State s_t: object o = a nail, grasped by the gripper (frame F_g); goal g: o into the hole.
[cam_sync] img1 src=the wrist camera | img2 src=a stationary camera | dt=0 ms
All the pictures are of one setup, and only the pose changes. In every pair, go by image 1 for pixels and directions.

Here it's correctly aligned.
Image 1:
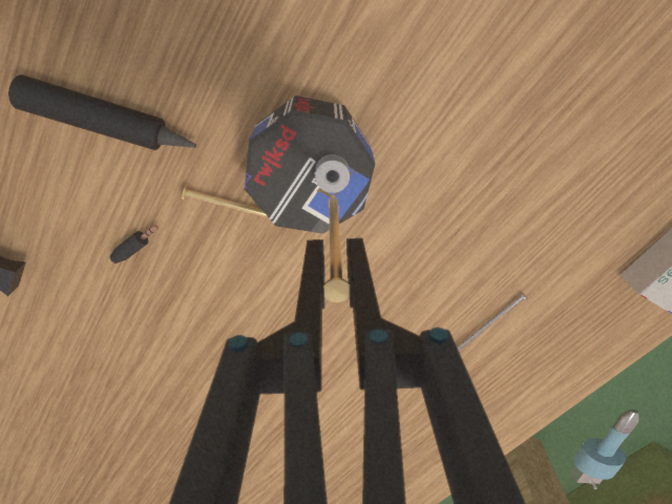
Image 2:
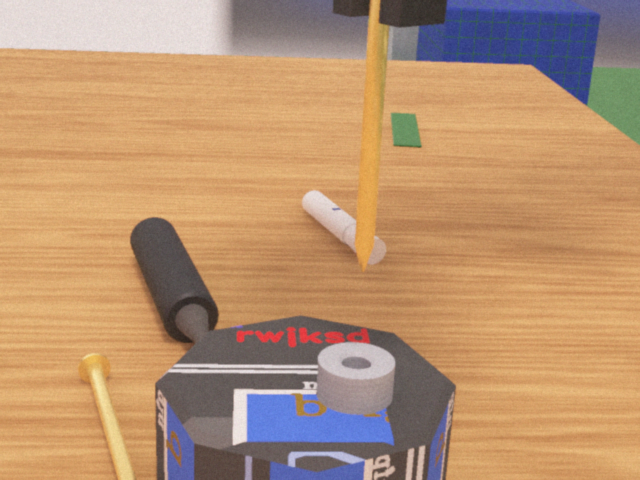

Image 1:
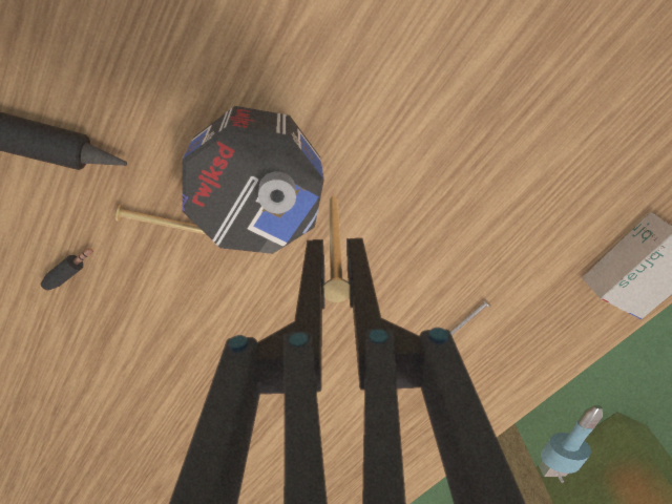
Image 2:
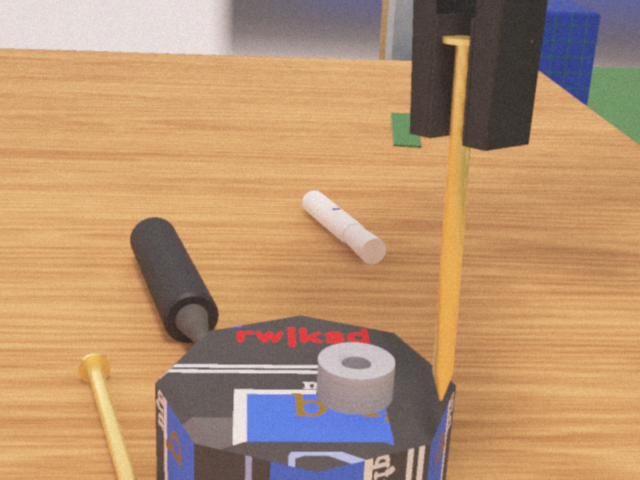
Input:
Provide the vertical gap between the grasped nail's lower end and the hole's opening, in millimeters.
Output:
2

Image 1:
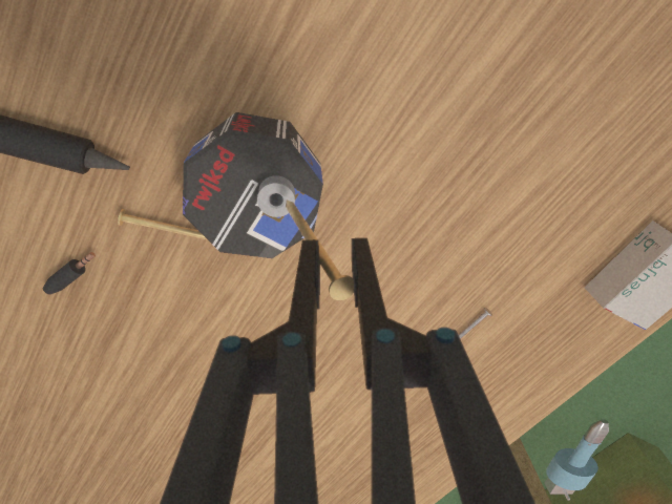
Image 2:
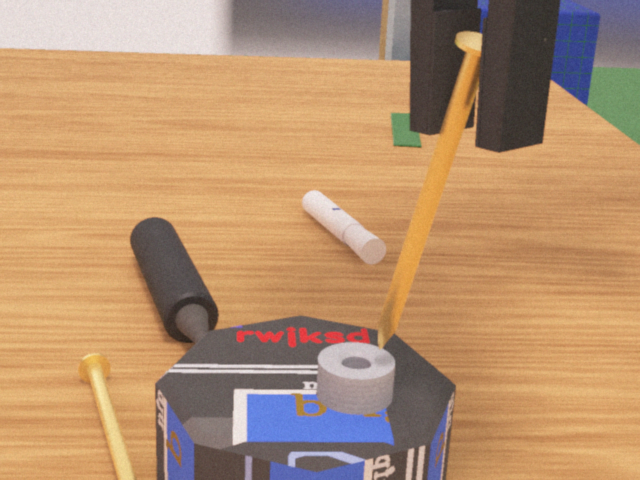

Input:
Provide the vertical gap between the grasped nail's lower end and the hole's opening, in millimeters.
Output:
5

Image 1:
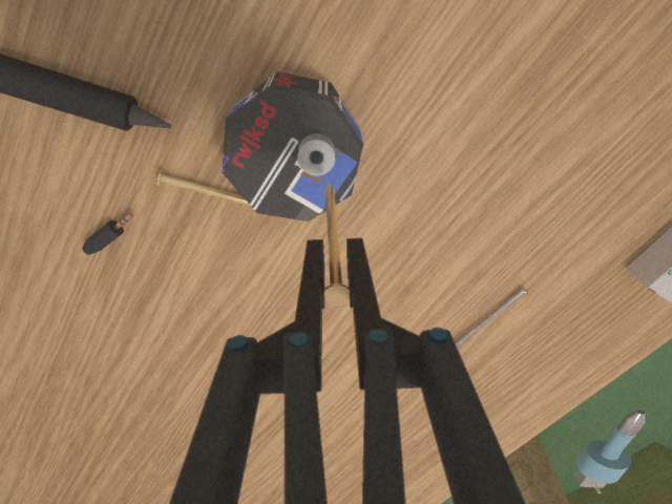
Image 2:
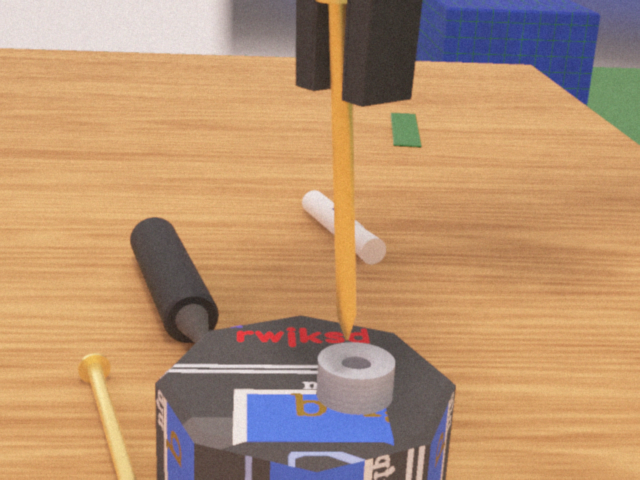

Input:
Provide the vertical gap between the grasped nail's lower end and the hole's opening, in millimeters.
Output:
10

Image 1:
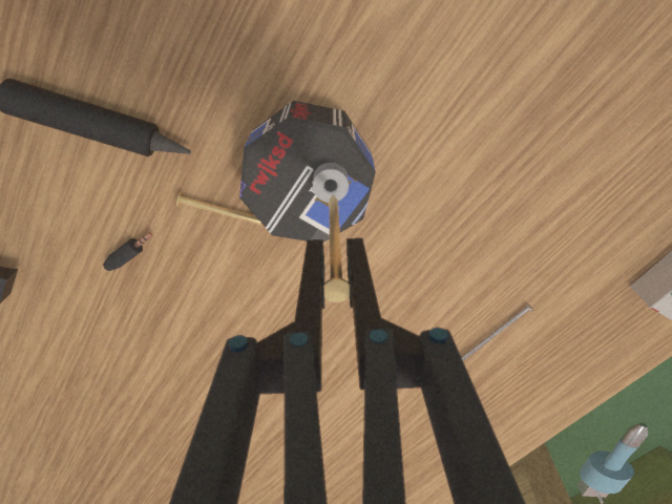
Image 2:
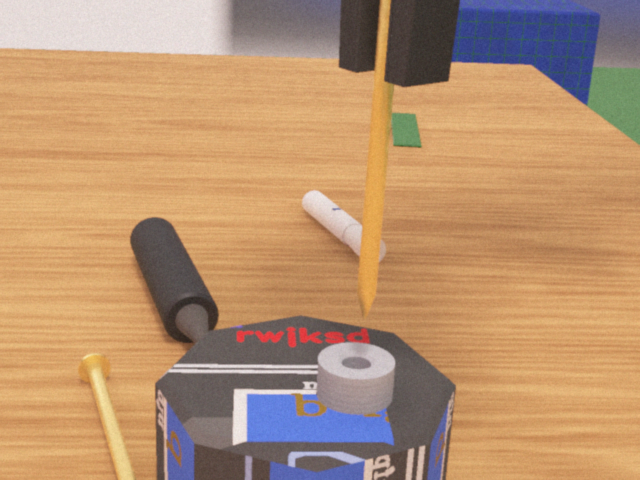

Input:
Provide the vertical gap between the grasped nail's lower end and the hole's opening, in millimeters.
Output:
11

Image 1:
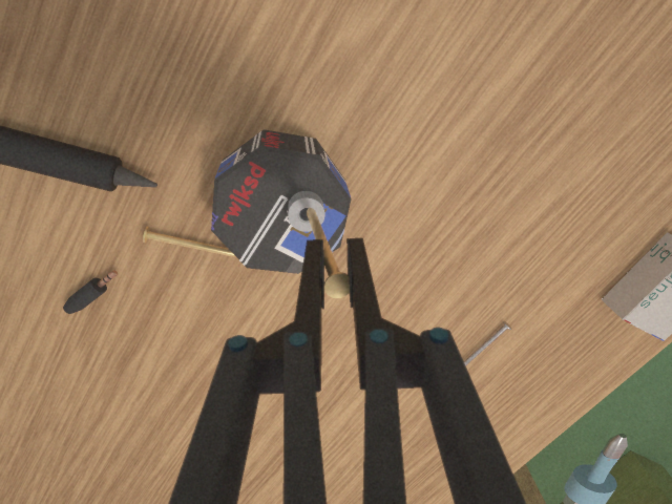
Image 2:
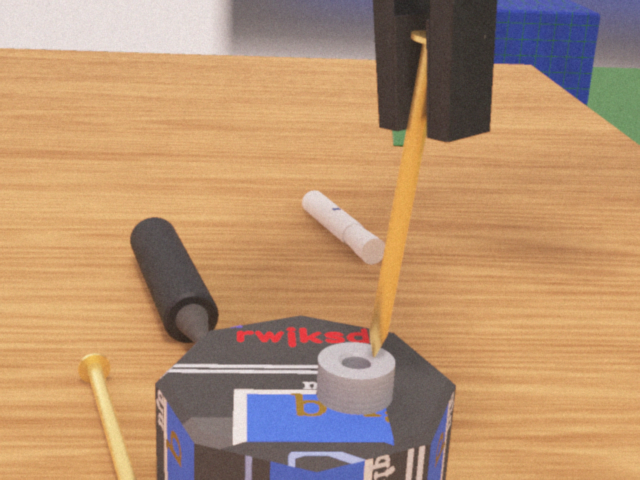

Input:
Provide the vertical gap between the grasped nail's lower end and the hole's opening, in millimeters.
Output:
0
